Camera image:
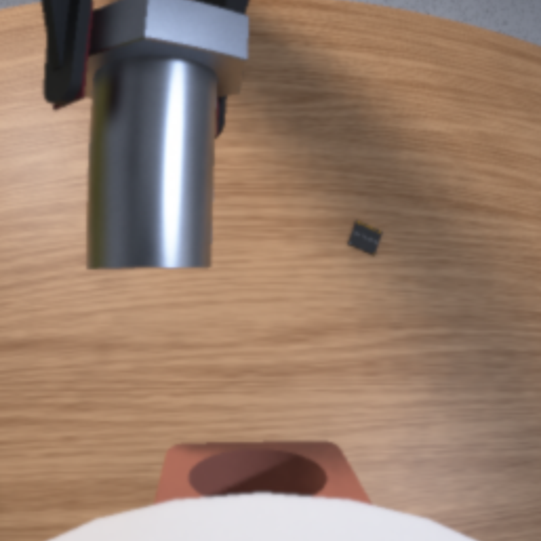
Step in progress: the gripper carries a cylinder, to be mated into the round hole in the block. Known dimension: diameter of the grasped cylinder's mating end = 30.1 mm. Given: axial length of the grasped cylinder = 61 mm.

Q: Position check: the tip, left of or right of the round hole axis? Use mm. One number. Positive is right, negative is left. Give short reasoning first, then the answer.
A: Tip at (148, 267), round hole at (257, 474)
Gap along the axis ≈ 43.9 mm
Pushed straight in, it lands at (156, 439)
Its miss has a component of 99.4 px left
Scale that way ≈ 4.18 px/mm
Offset = 99.4 / 4.18 = 23.8 mm
Answer: -23.8
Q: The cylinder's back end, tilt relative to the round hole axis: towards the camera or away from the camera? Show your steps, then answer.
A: If it were straight, the cylinder would be seen about 88° from end-on
It's seen about 91° from end-on
Its back end leans 91 - 88 = 3° away from the camera, so its tip points towards the camera
Answer: Away
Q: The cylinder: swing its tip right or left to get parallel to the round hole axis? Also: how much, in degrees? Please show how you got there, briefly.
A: Tip at (148, 267)
50 mm back along its center line: (155, 72)
If it were straight, that would be at (149, 69)
The difference has a component of 5.2 px right
At about 4.16 px/mm, that's 5.2 / 4.16 = 1.2 mm
Its back end leans asin(1.2 / 50) = 1° that way, so its tip points left
Answer: 1° right
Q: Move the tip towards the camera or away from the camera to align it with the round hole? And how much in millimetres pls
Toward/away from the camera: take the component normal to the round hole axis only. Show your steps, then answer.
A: Tip at (148, 267), round hole at (257, 474)
Gap along the axis ≈ 43.9 mm
Pushed straight in, it lands at (156, 439)
Its miss has a component of 38.3 px away from the camera
Scale that way ≈ 1.6 px/mm
Offset = 38.3 / 1.6 = 23.9 mm
Answer: 23.9 mm towards
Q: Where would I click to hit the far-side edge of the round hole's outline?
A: (250, 449)
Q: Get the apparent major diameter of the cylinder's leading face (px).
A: 124
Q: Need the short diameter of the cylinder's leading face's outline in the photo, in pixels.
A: 2
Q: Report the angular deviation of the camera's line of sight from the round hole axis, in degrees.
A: 65
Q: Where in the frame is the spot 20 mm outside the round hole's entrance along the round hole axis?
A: (258, 386)
